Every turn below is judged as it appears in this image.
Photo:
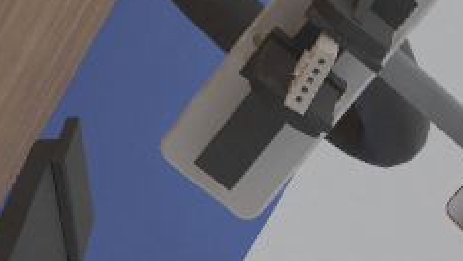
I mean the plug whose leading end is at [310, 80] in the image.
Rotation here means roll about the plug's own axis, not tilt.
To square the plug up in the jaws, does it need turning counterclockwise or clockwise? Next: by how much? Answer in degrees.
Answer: 9° clockwise
